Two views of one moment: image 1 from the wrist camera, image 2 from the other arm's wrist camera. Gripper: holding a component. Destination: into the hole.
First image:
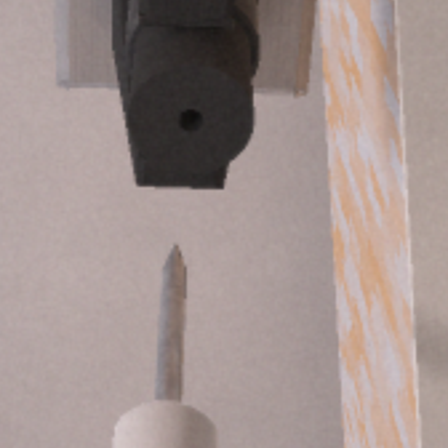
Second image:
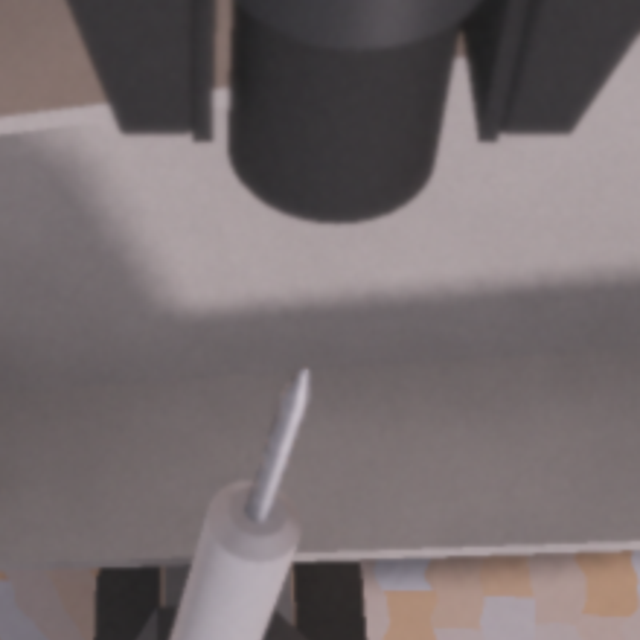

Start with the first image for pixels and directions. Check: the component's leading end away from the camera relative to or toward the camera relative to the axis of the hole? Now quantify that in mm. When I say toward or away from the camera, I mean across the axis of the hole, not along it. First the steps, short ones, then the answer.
The first image: tip at (175, 244), hole at (190, 120)
The second image: tip at (306, 366), hole at (331, 146)
Let g be the gap along the axis, d the offset away from the first image's camera, and s the offset to the right in the first image
s ≈ -1.5 mm
In the first image it looks 14.8 mm out along the axis: 0.51 g + 0.86 d + 0.01 s = 14.8
In the second image it looks 21.2 mm out along the axis: 0.71 g + 0.08 d - 0.7 s = 21.2
Solving: g = 28.3 mm, d = 0.4 mm
Final answer: Away, 0.4 mm

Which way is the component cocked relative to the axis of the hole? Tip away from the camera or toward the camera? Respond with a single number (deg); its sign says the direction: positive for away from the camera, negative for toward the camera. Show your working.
Tip at (175, 244)
20 mm back along its center line: (169, 375)
If it were straight, that would be at (172, 356)
The difference has a component of 19.7 px away from the camera
At about 7.13 px/mm, that's 19.7 / 7.13 = 2.8 mm
Its back end leans asin(2.8 / 20) = 8° that way, so its tip points toward the camera
Final answer: -8
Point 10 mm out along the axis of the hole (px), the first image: (190, 159)
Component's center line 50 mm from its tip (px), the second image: (222, 617)
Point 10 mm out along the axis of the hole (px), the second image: (322, 227)
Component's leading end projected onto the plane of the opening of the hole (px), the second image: (328, 159)
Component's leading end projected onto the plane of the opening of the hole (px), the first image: (179, 122)
